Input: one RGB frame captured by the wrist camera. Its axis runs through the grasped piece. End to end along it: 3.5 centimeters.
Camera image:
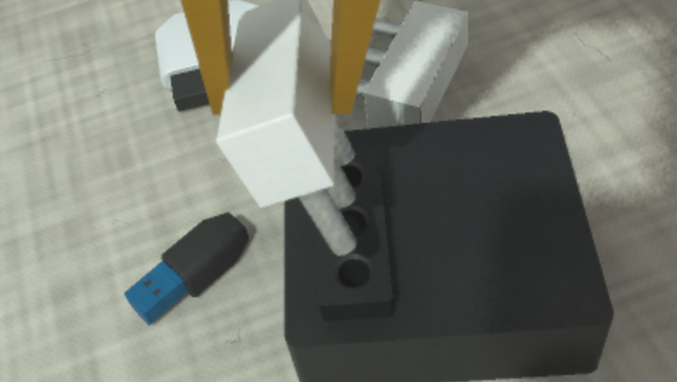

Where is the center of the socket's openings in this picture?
(350, 220)
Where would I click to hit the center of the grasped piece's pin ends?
(344, 198)
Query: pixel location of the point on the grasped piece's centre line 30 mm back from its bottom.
(275, 80)
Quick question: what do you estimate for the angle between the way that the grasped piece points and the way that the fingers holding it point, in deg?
30°
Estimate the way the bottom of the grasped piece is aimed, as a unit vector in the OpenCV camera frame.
[0.43, 0.71, 0.56]
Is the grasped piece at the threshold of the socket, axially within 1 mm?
no
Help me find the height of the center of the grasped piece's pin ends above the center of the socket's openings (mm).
15.4 mm
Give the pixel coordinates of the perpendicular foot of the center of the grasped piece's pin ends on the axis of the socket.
(343, 176)
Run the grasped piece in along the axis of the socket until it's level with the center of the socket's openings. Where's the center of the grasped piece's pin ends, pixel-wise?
(351, 242)
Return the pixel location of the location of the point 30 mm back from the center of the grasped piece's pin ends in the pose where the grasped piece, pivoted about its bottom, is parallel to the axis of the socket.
(326, 92)
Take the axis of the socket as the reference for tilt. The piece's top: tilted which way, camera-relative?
Away from the camera.
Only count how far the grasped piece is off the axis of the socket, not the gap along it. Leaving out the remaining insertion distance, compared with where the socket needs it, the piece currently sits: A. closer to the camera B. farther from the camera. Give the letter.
A
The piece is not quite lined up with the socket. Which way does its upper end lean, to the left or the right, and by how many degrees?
To the left, 16°
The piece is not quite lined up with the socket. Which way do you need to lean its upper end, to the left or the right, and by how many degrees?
To the right, 16°
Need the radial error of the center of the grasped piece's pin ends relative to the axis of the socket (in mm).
5.3 mm
